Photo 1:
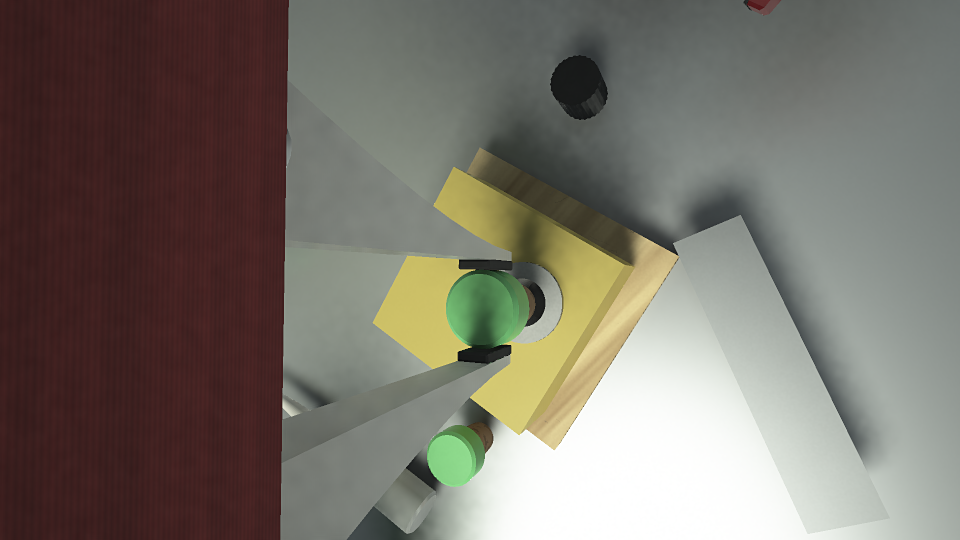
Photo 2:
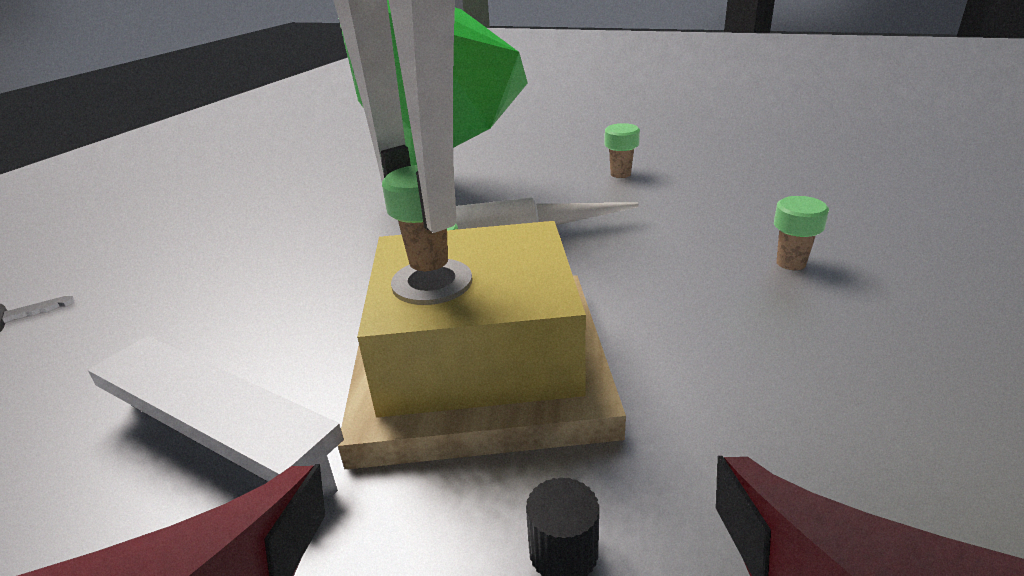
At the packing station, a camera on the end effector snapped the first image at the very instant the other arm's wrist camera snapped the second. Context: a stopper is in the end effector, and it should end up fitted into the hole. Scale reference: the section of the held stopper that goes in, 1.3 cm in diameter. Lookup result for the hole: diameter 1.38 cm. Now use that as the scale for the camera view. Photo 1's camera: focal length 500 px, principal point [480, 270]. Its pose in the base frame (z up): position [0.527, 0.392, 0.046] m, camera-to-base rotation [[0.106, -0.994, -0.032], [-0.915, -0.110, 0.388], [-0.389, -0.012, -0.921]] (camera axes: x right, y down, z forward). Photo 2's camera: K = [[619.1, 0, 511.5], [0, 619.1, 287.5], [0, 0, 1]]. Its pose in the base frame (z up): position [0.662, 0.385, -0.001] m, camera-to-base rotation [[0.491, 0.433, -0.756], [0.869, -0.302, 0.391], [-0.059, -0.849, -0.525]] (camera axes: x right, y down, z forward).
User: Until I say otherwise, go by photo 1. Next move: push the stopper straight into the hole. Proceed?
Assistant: Yes. It's lined up and straight, so slide it straight in.
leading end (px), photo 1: [516, 303]
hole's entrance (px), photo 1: [522, 302]
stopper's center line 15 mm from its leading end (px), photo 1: [496, 306]
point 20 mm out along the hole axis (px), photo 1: [496, 306]
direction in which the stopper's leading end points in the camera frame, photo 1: [0.39, 0.01, 0.92]
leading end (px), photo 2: [428, 261]
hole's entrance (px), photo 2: [431, 278]
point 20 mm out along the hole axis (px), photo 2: [422, 214]
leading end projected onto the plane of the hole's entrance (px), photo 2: [431, 278]
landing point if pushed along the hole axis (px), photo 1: [522, 302]
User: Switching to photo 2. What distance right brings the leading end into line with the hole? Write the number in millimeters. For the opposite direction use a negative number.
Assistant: 0
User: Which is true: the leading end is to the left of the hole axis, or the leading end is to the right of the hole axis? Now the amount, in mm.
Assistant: 0 mm
